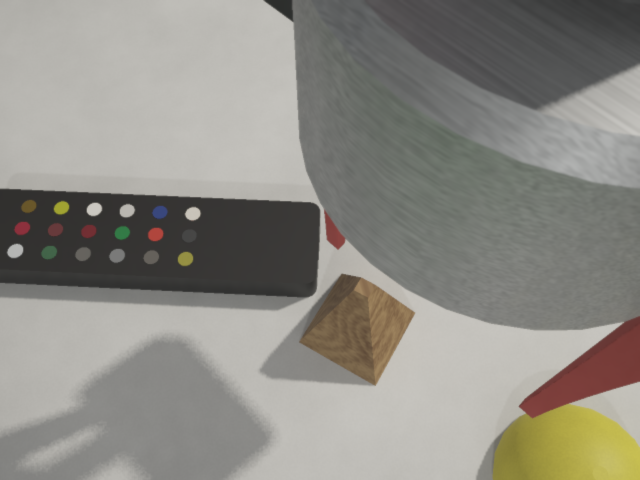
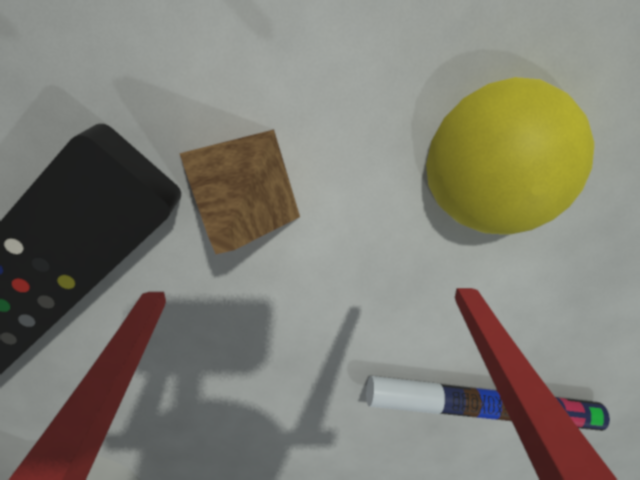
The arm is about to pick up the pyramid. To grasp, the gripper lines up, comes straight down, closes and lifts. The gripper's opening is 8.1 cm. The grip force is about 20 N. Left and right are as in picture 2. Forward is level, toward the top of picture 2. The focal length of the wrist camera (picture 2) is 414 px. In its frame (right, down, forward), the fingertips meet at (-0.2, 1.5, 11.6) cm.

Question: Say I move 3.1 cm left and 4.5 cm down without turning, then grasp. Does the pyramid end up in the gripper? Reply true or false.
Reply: true

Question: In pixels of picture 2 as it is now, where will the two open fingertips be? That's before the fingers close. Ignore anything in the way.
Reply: (117, 224) and (336, 222)

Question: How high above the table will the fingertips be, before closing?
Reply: 2.8 cm
